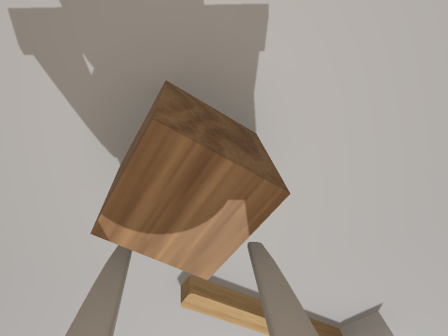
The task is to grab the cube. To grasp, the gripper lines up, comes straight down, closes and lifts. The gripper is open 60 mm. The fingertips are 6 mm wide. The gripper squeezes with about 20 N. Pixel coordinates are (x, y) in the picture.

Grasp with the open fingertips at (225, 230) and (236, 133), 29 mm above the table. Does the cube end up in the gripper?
No.
